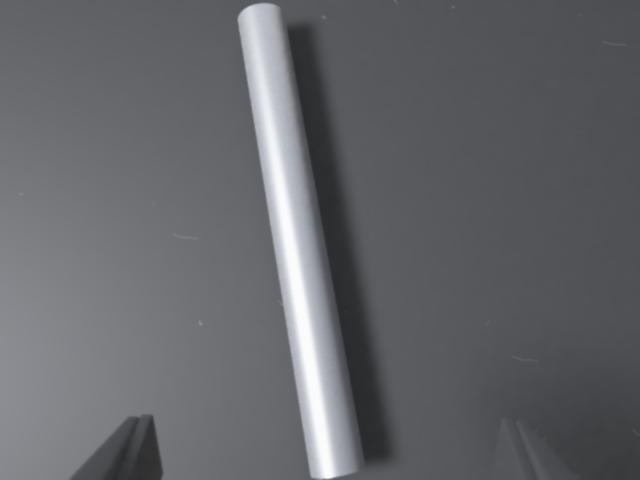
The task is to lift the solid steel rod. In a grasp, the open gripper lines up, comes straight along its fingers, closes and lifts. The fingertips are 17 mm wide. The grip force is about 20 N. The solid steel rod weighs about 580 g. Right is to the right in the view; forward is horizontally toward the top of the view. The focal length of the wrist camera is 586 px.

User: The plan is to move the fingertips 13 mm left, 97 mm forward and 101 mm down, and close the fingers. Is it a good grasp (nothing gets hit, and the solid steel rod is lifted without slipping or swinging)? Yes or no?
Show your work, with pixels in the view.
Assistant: Open fingertips: (209, 166) and (378, 167)
Their height above the table: 26 mm
Way in: clear.
The fingers overlap it by 2 mm from their tips.
They meet a corner or a slope.
That's too steep for friction to hold.
Answer: No

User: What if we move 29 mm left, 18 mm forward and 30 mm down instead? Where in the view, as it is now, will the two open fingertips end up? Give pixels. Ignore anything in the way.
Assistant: (85, 356) and (349, 358)

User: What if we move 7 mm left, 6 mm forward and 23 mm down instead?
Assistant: (158, 406) and (440, 408)
